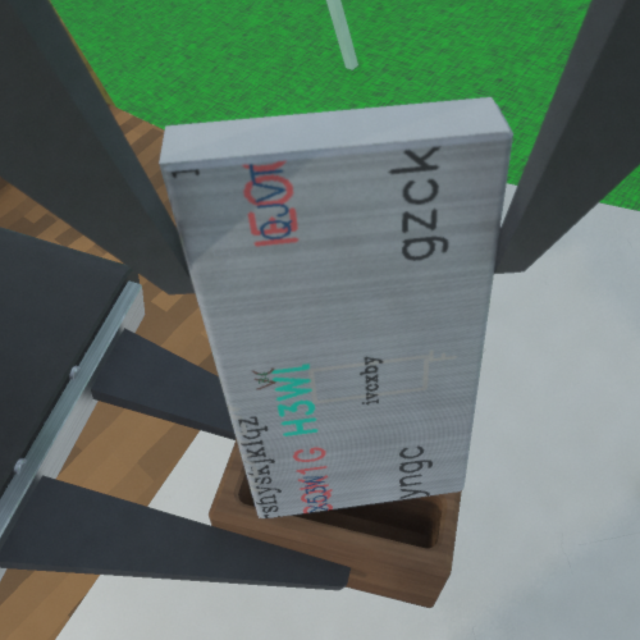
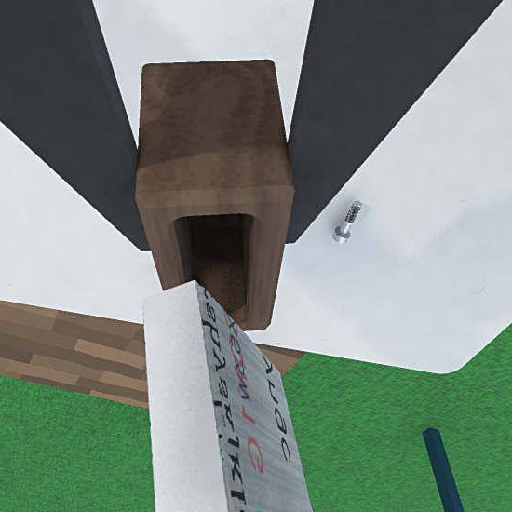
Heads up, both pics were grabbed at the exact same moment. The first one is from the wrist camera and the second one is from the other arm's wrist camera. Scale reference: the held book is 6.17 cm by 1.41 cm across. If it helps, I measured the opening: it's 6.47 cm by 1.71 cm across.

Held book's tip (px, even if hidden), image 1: [360, 485]
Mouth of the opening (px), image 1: [341, 498]
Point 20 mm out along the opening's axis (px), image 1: [343, 472]
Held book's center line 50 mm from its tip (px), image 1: [354, 384]
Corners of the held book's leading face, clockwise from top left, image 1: [260, 480], [454, 454], [463, 489], [260, 517]
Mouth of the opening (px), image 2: [218, 285]
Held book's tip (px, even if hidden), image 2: [222, 341]
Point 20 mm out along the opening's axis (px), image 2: [222, 361]
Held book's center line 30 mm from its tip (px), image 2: [243, 465]
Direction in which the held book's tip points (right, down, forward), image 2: [-0.18, -0.78, 0.60]
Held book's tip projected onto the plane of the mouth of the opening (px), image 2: [220, 294]
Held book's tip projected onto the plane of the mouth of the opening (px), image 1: [358, 501]

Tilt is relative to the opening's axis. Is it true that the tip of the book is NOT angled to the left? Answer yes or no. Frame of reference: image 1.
yes

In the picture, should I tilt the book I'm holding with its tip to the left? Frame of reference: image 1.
Yes

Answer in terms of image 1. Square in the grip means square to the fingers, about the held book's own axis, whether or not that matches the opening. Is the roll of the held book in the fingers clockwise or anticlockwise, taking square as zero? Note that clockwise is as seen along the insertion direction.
Anticlockwise

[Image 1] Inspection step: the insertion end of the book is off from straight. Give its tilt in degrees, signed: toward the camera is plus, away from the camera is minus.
7°

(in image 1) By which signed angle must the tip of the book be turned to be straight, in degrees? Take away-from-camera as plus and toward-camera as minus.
+7°

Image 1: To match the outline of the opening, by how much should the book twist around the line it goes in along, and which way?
Clockwise, 20°.

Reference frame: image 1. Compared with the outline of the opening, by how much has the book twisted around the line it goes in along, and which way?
Anticlockwise, 20°.
